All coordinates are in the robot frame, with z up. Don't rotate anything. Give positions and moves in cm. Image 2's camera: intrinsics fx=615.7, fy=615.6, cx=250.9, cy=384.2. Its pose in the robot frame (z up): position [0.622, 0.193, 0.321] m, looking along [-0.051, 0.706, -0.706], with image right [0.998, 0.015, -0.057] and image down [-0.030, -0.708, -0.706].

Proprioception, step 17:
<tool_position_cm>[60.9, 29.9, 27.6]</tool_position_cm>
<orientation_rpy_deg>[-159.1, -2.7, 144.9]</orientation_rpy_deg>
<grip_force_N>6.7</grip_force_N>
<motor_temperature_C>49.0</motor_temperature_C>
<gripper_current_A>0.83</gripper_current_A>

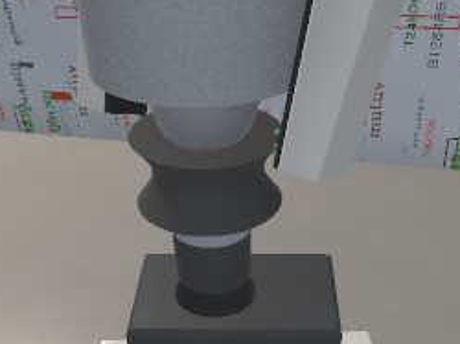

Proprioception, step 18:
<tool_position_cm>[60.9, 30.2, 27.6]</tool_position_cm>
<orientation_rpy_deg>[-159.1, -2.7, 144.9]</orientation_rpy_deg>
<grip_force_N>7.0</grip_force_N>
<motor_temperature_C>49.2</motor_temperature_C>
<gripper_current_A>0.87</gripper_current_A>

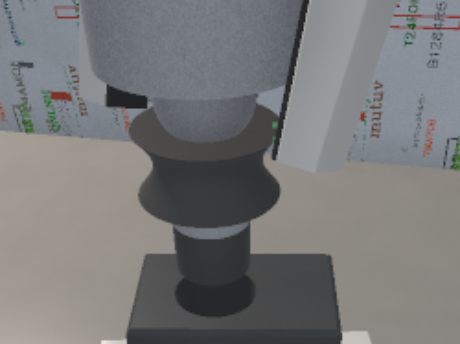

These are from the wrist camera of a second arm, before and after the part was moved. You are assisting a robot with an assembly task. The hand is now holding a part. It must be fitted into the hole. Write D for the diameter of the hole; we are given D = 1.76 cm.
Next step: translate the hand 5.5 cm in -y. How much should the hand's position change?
[0.0, -5.5, 0.0]
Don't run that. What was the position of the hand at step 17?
[60.9, 29.9, 27.6]
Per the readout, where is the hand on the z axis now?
27.6 cm
